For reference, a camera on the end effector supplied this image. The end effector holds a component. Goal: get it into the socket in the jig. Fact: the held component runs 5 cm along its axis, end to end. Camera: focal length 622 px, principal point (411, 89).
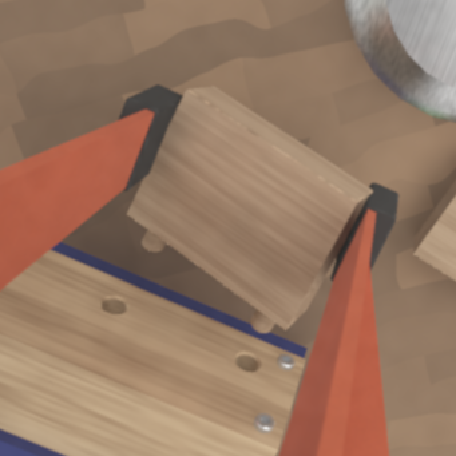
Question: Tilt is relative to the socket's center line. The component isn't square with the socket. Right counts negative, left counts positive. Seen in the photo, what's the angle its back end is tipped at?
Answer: -3°
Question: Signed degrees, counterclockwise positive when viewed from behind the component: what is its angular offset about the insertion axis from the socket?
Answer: -16
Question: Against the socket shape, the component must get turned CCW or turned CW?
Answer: CCW
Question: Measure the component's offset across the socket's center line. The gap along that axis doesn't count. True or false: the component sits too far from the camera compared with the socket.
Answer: True
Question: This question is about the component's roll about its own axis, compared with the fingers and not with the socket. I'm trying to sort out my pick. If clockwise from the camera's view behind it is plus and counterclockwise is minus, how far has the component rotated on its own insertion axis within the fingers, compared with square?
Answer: 16°
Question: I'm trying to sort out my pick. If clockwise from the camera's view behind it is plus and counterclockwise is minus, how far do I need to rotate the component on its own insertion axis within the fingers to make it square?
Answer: -16°
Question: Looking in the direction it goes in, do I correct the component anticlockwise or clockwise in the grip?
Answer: anticlockwise
